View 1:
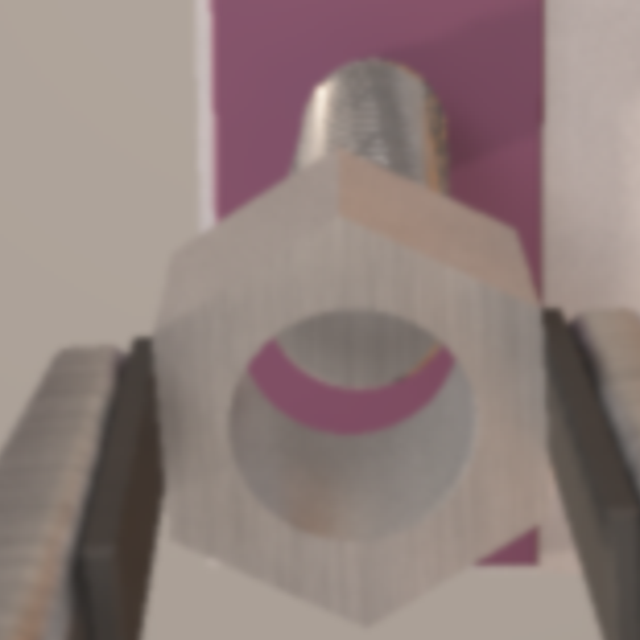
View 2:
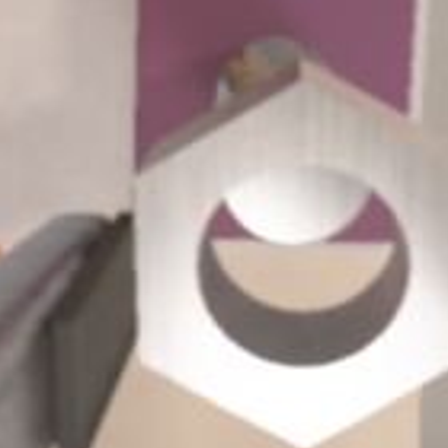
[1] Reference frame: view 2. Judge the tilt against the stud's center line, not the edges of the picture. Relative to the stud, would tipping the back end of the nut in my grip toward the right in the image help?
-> Yes
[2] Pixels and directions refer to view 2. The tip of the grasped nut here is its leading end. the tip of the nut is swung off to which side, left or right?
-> right
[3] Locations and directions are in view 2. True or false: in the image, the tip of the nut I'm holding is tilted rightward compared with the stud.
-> True
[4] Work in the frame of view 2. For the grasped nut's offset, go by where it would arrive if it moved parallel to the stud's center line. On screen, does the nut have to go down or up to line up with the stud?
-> Up
